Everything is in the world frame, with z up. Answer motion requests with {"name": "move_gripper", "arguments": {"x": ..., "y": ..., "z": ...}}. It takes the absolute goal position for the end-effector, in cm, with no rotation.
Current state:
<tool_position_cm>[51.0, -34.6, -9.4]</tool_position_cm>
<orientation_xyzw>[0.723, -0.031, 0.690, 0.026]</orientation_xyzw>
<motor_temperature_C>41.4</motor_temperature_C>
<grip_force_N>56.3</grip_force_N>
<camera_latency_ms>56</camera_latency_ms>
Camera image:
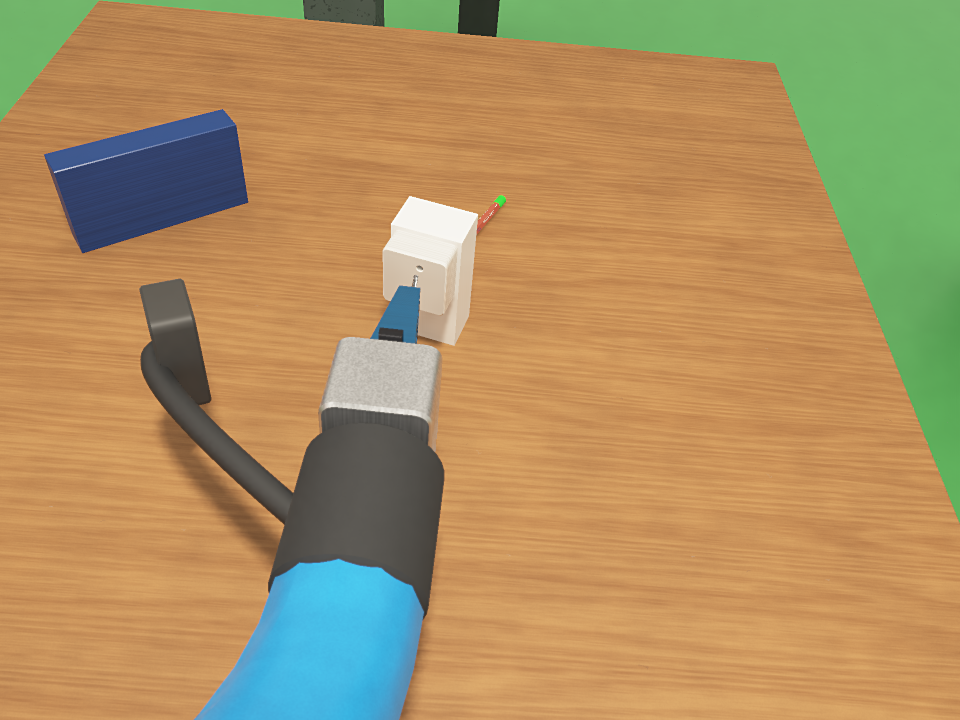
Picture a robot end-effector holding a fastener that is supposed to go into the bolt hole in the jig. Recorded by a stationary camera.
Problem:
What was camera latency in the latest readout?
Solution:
56 ms
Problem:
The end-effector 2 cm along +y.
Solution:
{"name": "move_gripper", "arguments": {"x": 51.0, "y": -32.6, "z": -9.4}}
